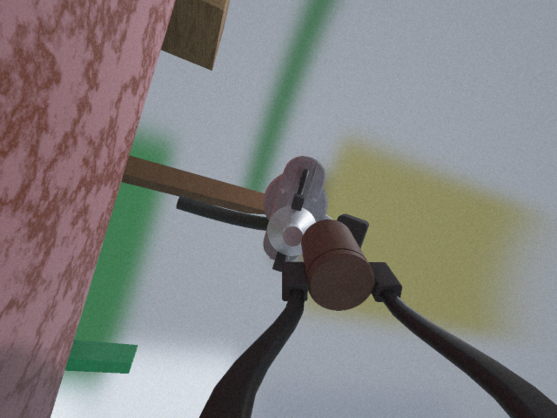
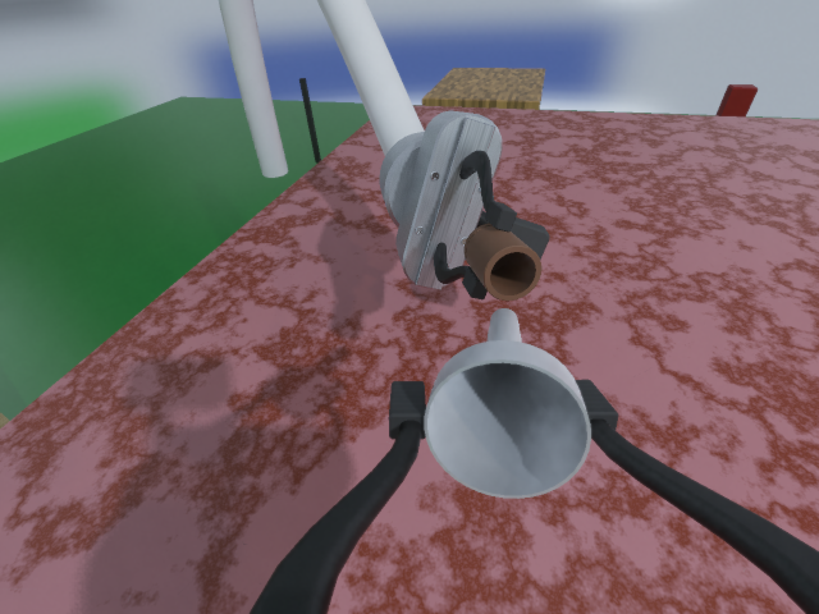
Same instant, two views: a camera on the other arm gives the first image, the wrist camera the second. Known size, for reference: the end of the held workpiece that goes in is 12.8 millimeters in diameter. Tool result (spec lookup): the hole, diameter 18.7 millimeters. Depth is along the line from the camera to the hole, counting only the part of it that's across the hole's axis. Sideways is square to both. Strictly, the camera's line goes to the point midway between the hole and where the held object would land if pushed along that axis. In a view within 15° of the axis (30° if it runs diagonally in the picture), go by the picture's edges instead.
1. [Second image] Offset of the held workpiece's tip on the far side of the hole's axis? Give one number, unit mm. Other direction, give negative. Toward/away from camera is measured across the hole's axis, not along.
7
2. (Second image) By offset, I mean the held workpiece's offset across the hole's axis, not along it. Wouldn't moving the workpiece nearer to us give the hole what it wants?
Yes
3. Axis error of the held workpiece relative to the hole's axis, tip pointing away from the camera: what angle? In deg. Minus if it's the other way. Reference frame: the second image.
19
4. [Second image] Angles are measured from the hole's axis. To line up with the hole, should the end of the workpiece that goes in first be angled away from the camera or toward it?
toward
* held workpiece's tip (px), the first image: x=292, y=236
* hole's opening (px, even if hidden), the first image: x=326, y=242
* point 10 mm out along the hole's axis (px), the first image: x=323, y=233
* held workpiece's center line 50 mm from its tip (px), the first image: x=292, y=231
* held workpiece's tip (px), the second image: x=504, y=320
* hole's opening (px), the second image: x=513, y=274
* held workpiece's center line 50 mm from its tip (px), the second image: x=504, y=387
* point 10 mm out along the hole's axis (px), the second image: x=522, y=284
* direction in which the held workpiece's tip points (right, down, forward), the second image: [0.21, -0.31, 0.93]
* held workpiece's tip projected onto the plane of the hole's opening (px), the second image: x=494, y=306
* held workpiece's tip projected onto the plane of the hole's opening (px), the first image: x=294, y=247
